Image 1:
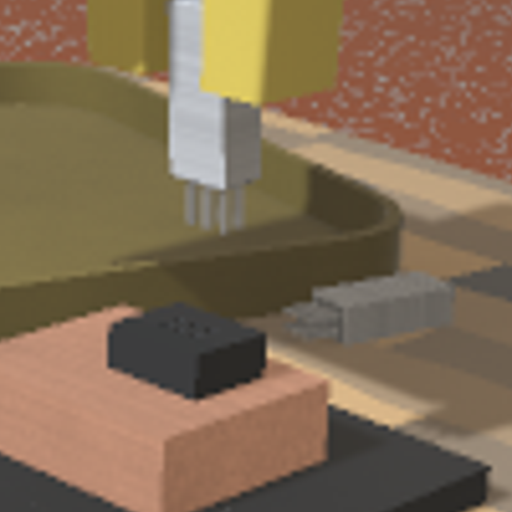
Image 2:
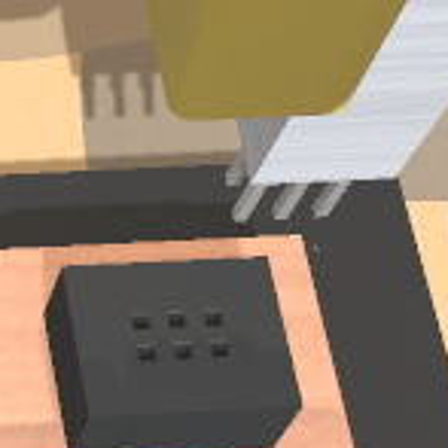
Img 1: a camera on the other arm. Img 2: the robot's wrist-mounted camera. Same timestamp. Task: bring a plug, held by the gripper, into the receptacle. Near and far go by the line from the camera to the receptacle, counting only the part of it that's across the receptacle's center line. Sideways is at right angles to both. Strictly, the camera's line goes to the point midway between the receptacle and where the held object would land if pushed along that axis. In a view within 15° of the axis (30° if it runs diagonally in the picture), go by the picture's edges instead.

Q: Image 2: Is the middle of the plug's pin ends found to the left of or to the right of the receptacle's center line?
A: right
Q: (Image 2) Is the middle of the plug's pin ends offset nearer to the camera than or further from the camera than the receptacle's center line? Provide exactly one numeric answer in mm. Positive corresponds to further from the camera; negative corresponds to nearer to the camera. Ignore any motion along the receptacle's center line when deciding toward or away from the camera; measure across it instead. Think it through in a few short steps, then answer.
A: Image 2: bottom at (275, 196), receptacle at (180, 334)
Image 1: bottom at (215, 225), receptacle at (187, 327)
Let g be the gap along the axis, d the offset away from image 2's camera, and s the offset to the right in image 2
s ≈ 1.1 mm
In image 2 it looks 10.0 mm out along the axis: 0.59 g + 0.8 d - 0.01 s = 10.0
In image 1 it looks 12.3 mm out along the axis: 0.94 g + 0.07 d - 0.33 s = 12.3
Solving: g = 13.3 mm, d = 2.7 mm
Answer: 2.7
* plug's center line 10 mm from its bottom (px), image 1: (214, 144)
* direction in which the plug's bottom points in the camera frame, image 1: [0.04, 0.86, 0.51]
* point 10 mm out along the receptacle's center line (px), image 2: (226, 249)
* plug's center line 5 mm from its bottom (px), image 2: (305, 148)
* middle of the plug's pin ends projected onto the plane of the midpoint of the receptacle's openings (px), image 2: (210, 313)
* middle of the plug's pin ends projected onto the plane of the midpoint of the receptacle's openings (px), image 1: (211, 330)
